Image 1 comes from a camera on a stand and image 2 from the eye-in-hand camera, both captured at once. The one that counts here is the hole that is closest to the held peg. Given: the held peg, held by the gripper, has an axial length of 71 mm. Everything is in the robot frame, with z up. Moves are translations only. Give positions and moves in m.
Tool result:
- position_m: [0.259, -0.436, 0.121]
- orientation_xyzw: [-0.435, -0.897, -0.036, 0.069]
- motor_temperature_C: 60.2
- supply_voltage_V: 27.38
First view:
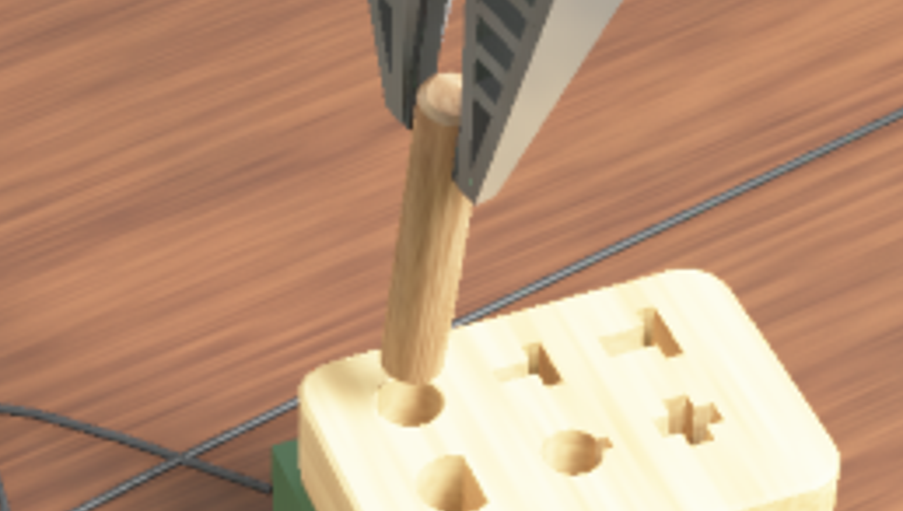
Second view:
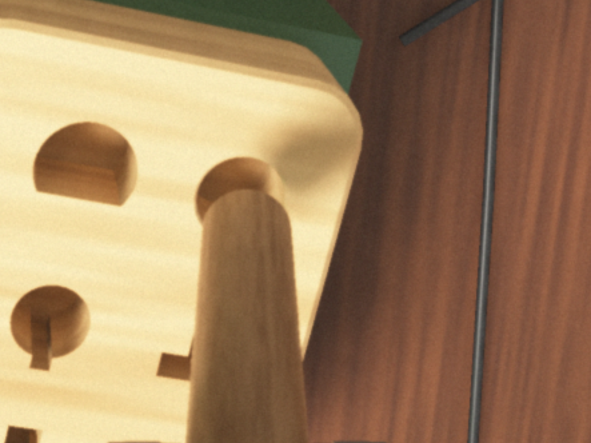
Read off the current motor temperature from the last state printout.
60.2 C
